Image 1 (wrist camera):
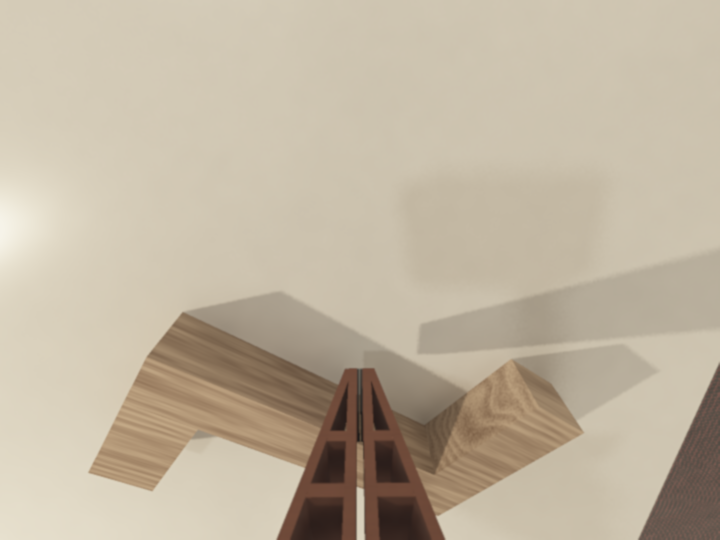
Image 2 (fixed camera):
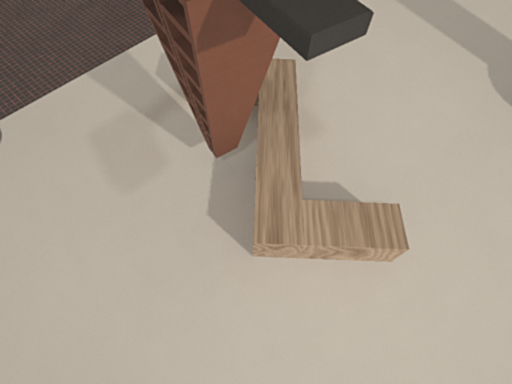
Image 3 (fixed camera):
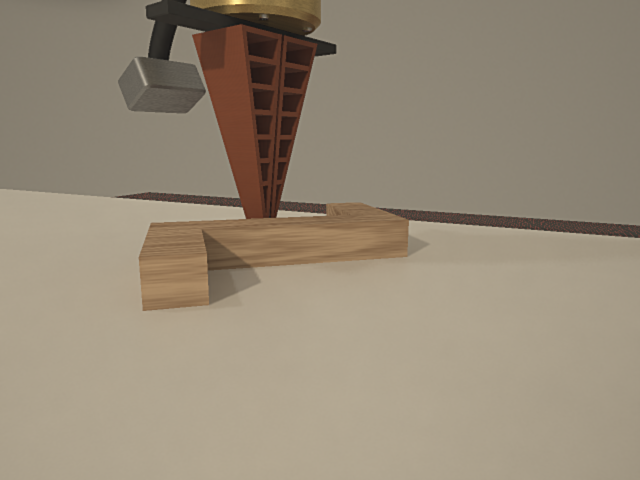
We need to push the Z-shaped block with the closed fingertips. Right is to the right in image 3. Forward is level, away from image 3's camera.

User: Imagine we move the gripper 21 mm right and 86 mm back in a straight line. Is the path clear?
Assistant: No.
